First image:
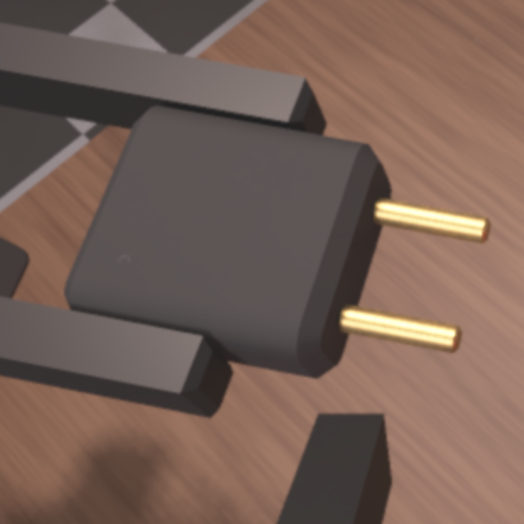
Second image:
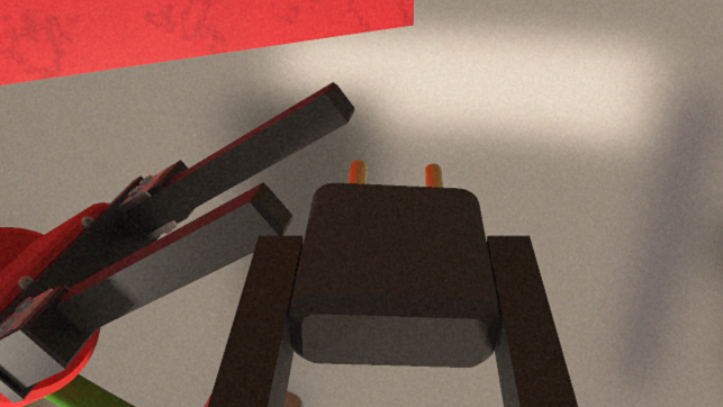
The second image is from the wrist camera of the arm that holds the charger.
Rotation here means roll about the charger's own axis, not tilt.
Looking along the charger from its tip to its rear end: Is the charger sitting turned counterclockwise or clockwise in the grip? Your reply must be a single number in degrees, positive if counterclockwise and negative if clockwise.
3
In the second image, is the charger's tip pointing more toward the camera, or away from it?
Away
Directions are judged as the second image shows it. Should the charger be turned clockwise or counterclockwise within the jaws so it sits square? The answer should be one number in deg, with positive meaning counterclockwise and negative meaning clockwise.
3
